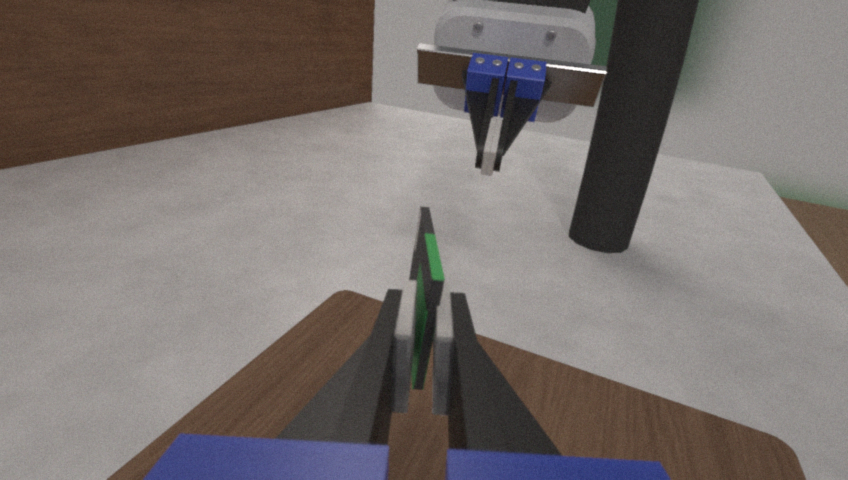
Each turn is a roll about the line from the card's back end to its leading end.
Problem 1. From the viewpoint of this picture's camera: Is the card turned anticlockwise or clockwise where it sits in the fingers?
clockwise
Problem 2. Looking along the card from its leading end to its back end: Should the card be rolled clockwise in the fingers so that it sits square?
yes
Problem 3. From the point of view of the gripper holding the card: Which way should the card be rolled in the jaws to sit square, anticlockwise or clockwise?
anticlockwise
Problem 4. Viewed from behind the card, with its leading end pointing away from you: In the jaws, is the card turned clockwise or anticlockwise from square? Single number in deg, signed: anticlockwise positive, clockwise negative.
-6
